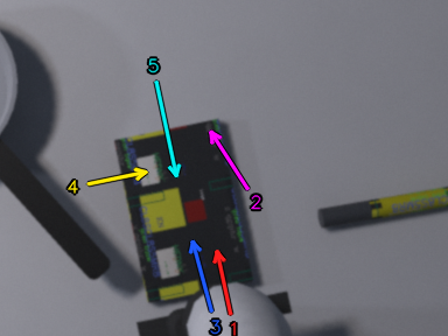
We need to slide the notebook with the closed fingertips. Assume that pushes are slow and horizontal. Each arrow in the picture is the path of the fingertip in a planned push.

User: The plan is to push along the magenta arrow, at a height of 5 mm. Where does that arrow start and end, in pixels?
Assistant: From (247, 188) to (211, 132)

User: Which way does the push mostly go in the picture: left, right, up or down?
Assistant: up

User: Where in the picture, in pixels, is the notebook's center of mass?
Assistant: (183, 210)

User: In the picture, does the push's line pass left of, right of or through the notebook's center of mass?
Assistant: Right of it

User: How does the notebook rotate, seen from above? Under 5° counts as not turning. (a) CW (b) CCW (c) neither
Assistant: b
